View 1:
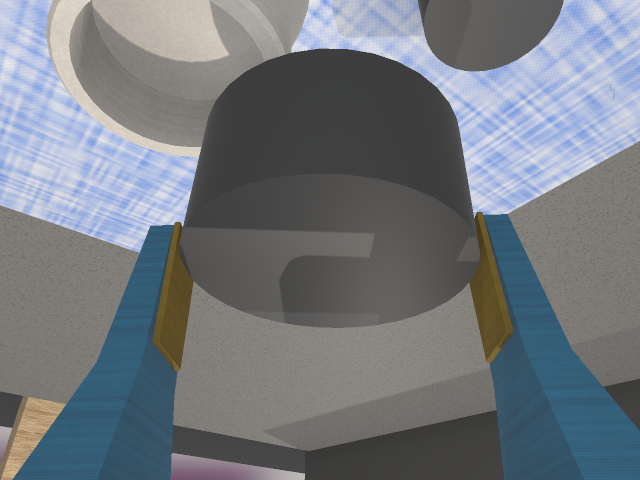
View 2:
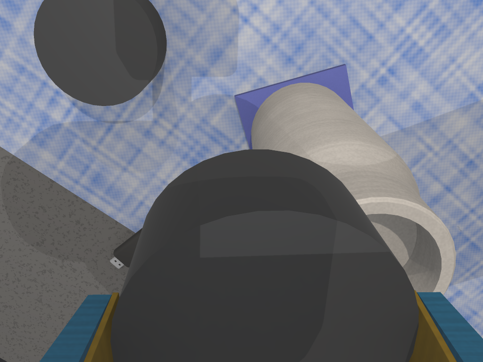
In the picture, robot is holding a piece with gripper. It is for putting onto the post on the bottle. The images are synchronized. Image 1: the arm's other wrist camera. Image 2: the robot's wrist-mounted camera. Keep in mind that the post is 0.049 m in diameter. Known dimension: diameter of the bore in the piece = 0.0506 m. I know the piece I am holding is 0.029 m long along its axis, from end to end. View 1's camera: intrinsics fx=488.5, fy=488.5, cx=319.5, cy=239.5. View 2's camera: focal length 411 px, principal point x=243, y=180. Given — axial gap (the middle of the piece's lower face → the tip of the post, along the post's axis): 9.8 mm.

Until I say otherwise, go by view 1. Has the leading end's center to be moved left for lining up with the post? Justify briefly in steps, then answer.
Leading end at x=331, y=156, post at x=172, y=78
Gap along the axis ≈ 9.8 mm
Pushed straight on, it lands at x=331, y=125
Its miss has a component of 162.0 px right
Scale that way ≈ 4.57 px/mm
Offset = 162.0 / 4.57 = 35.4 mm
Final answer: yes
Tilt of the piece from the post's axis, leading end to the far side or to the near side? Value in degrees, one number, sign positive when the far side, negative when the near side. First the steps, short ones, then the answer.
If it were straight, the piece would be seen about 46° from end-on
It's seen about 47° from end-on
Its rear end leans 47 - 46 = 1° to the far side, so its leading end points to the near side
Final answer: -1
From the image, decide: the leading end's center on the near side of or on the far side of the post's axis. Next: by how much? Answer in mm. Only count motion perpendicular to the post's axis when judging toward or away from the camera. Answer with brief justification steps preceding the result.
View 1: leading end at x=331, y=156, post at x=172, y=78
View 2: leading end at x=254, y=255, post at x=369, y=276
Let g be the gap along the axis, d the offset away from view 1's camera, and s the offset to the right in view 1
s ≈ 35.4 mm
In view 1 it looks 4.6 mm out along the axis: 0.65 g + 0.74 d - 0.19 s = 4.6
In view 2 it looks -14.5 mm out along the axis: 0.66 g - 0.58 d - 0.48 s = -14.5
Solving: g = 9.7 mm, d = 6.8 mm
Final answer: far side, 6.8 mm
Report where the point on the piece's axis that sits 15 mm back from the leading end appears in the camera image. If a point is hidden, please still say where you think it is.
x=329, y=210
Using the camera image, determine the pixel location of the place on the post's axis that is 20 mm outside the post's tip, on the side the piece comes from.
x=155, y=146
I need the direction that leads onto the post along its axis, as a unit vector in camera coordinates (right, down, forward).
[0.00, -0.83, 0.56]
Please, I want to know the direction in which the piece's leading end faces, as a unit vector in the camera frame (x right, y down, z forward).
[0.04, -0.84, 0.55]
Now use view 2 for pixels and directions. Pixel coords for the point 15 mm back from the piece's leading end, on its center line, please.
x=259, y=295
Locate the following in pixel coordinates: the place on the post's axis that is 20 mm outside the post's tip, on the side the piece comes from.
x=394, y=328
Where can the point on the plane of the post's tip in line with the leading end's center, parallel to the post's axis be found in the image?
x=252, y=234
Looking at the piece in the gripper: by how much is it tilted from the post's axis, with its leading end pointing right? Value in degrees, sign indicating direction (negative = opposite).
-2
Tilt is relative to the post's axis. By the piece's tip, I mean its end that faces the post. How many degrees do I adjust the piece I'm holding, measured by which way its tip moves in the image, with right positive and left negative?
2°
